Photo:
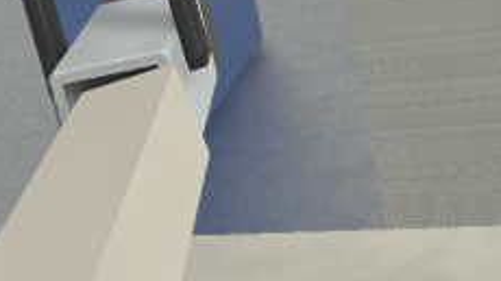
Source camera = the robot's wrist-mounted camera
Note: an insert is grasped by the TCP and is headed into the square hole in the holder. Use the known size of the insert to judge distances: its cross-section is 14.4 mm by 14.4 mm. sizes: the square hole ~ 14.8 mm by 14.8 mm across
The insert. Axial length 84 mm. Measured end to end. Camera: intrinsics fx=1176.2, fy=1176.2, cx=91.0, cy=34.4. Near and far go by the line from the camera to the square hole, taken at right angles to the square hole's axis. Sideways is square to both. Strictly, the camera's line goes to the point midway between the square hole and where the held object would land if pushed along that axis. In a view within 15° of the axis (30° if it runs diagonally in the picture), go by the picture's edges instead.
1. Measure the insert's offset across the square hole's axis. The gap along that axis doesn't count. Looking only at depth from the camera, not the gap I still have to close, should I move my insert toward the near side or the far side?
Toward the far side.
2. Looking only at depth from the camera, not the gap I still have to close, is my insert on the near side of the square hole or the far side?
It's on the near side.
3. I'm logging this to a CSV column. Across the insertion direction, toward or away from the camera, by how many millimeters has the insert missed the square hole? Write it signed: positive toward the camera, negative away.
2.3
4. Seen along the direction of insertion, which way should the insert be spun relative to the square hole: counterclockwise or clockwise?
It should be spun clockwise.
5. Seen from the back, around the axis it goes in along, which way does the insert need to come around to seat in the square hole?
Clockwise
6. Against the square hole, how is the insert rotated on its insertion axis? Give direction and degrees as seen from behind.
Anticlockwise 6.2°
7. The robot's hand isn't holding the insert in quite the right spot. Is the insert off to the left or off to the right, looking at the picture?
It's off to the right.
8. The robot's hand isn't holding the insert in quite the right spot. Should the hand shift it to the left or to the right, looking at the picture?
It should shift it to the left.
